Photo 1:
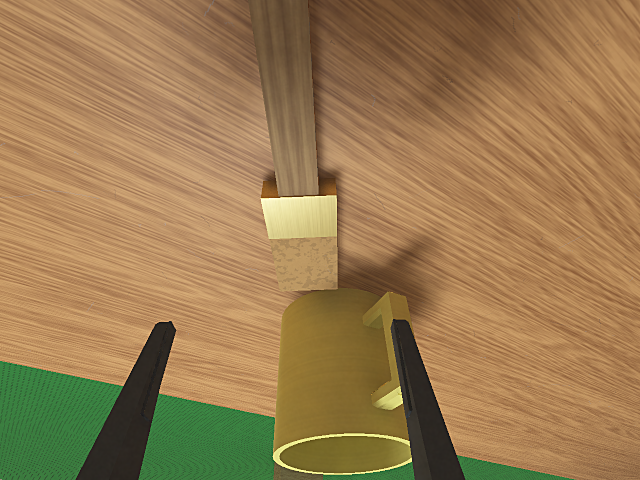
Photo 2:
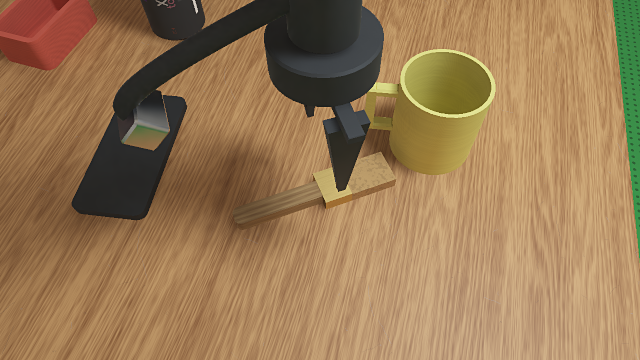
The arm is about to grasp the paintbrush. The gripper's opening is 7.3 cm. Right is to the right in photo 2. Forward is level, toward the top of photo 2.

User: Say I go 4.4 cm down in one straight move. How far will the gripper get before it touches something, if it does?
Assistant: All the way
